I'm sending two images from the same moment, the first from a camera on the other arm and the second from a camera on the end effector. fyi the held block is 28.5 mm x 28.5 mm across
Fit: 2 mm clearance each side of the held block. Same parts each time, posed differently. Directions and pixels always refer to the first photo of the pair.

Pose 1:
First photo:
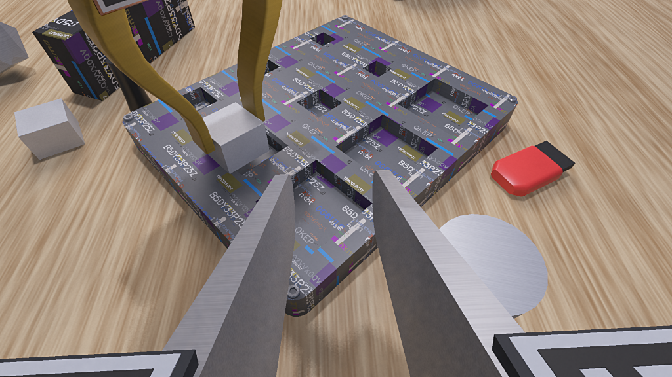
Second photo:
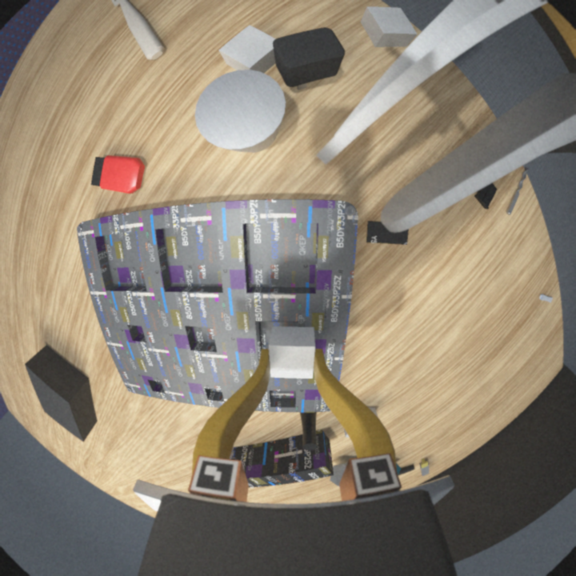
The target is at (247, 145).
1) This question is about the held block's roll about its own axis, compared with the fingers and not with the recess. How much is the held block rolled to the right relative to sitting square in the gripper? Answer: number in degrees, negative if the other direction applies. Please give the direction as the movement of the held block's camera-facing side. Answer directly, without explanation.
0
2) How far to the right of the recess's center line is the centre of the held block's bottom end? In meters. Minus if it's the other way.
-0.0070
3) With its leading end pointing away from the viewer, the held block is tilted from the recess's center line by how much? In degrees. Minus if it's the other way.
-4
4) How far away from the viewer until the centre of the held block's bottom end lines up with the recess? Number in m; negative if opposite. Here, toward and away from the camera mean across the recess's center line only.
0.0041
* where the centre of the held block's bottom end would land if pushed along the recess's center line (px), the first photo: (237, 152)
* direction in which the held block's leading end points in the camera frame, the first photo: [0.00, 0.67, 0.74]

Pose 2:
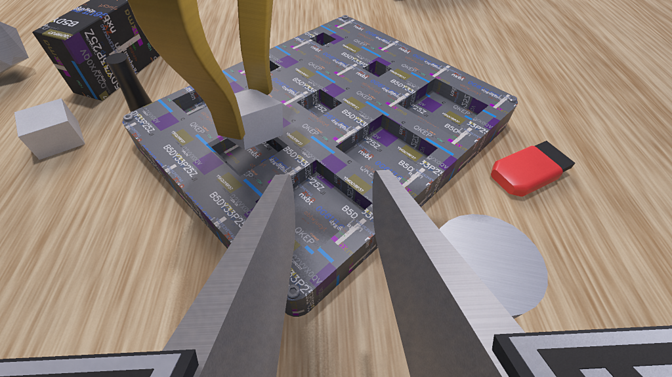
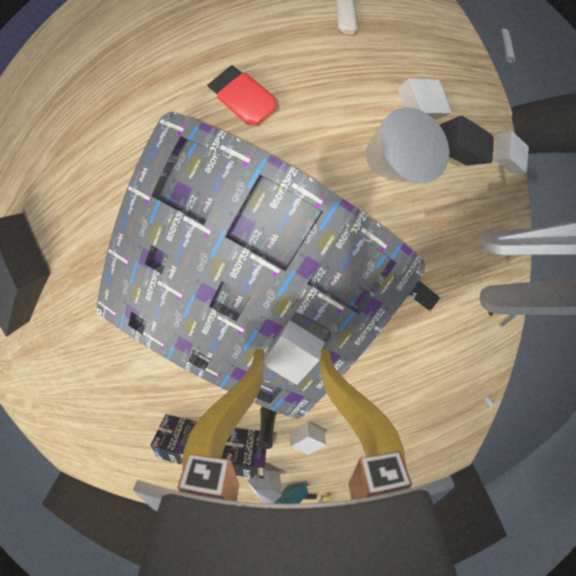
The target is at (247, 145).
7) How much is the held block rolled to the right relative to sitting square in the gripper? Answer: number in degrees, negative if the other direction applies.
-29
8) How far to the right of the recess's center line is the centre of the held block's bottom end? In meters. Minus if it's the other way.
0.0038
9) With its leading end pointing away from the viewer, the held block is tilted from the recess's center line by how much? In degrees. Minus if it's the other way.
-13
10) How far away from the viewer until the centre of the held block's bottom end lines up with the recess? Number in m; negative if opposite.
-0.0041
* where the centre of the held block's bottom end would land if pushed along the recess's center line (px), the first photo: (252, 139)
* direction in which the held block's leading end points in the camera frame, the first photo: [-0.06, 0.80, 0.60]

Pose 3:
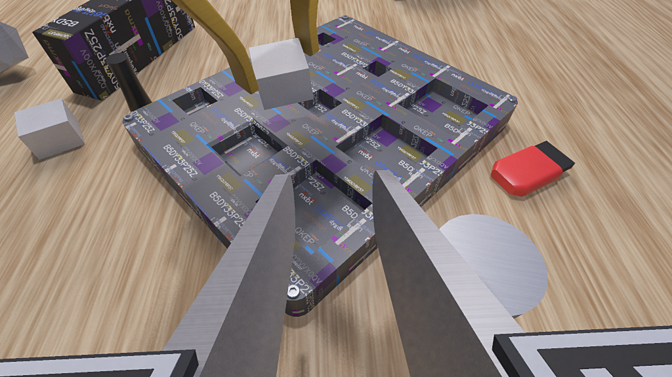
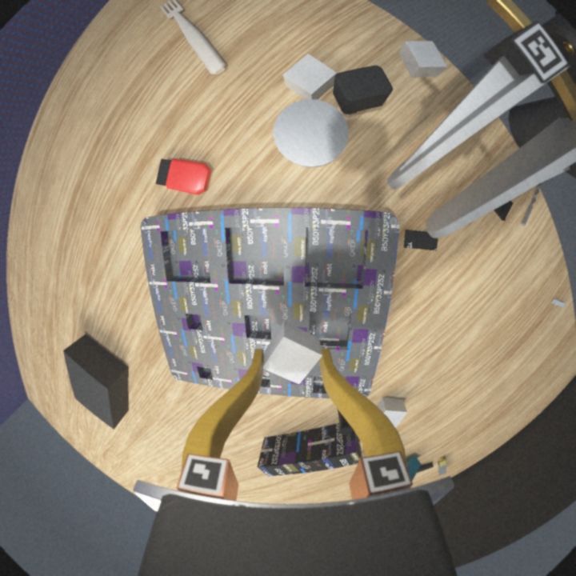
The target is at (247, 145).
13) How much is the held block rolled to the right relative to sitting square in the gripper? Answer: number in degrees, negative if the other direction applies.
-30
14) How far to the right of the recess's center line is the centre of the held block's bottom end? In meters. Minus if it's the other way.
0.0282
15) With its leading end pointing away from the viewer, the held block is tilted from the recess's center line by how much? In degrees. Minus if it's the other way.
4
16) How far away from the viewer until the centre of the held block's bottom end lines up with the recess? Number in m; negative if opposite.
-0.0109
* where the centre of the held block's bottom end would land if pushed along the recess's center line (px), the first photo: (289, 127)
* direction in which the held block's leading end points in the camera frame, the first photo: [0.06, 0.55, 0.83]

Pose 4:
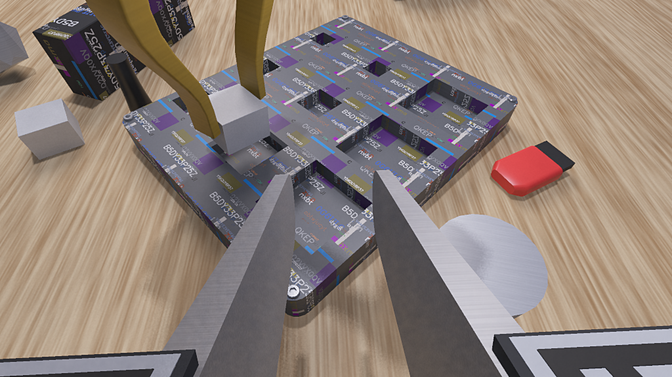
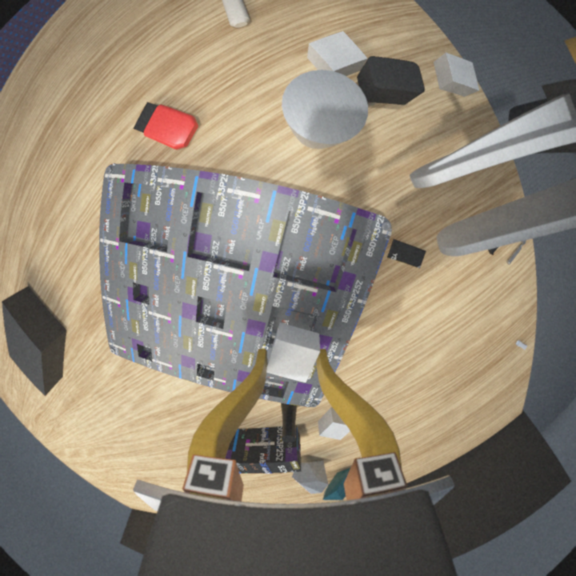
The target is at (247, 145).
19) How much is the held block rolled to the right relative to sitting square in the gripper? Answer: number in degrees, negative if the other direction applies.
-16
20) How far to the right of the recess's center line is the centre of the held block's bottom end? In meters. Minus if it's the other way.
-0.0041
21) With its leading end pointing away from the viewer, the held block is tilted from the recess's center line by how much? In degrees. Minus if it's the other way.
-2
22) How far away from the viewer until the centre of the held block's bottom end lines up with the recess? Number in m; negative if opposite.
-0.0017
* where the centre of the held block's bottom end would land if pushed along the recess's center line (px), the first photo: (240, 144)
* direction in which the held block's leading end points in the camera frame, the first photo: [-0.06, 0.66, 0.74]

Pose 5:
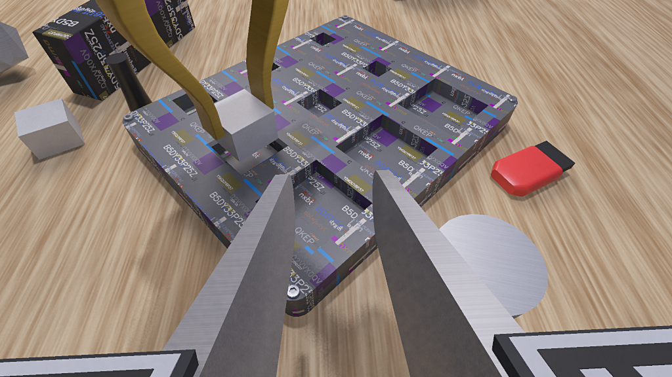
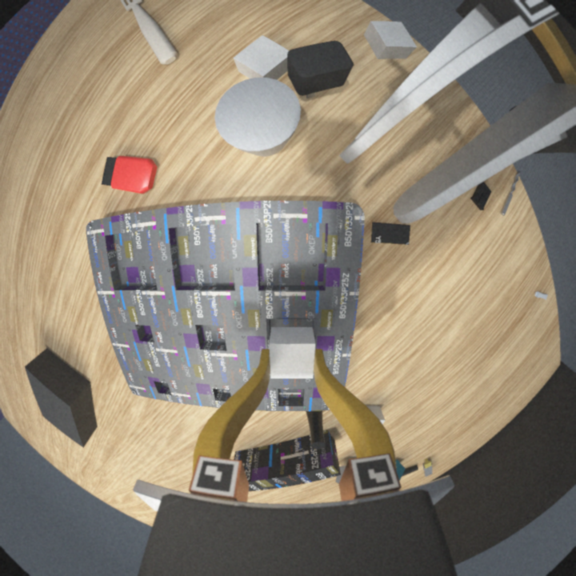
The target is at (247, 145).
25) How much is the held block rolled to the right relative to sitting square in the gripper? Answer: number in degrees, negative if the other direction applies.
0
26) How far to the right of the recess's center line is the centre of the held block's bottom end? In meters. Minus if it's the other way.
0.0000
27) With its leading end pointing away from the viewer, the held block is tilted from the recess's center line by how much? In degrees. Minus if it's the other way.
0
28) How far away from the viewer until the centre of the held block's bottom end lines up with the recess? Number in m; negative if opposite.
0.0000
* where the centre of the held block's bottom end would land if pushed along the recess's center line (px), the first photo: (247, 145)
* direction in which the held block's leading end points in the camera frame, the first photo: [-0.02, 0.62, 0.78]

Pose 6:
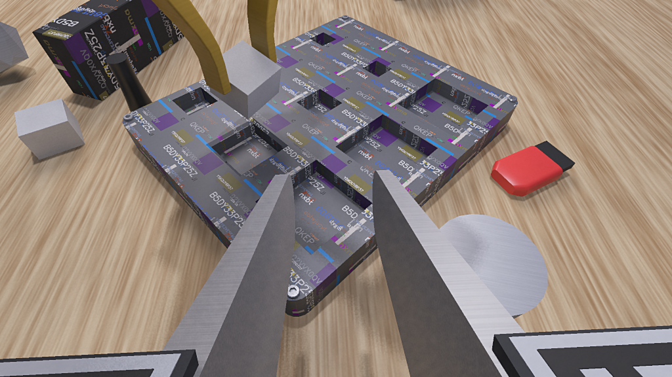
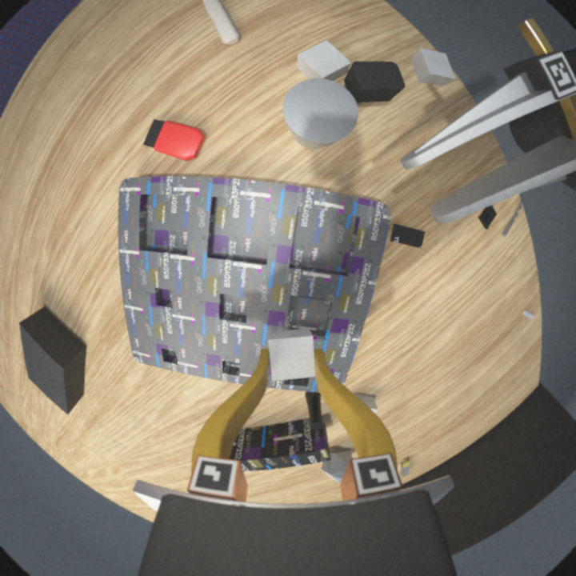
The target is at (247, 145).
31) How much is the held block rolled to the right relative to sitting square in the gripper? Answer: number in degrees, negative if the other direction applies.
5
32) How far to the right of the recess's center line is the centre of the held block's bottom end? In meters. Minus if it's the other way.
0.0063
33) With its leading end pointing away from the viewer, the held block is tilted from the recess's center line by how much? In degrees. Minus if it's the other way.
15
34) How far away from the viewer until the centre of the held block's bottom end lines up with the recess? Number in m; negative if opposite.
-0.0188
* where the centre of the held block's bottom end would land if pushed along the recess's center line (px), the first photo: (252, 124)
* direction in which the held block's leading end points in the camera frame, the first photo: [-0.22, 0.43, 0.88]
